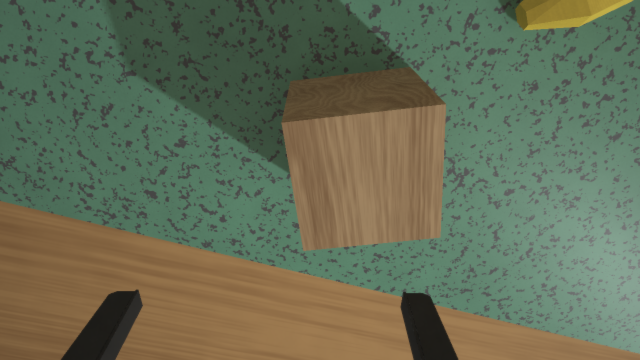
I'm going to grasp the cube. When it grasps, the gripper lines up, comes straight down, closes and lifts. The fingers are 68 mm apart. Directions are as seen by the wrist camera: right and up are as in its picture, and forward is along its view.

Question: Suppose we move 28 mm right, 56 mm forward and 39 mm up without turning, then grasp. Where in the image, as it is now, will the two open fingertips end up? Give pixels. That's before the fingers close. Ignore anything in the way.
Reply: (275, 160) and (442, 162)

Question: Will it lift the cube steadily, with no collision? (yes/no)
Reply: yes

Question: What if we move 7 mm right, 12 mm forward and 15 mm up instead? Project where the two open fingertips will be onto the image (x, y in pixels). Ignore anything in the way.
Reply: (183, 233) and (415, 236)

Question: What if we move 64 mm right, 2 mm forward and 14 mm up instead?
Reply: (384, 242) and (638, 245)

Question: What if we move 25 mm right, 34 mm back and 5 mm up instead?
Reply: (195, 328) and (586, 330)

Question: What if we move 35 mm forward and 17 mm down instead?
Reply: (187, 316) and (380, 317)
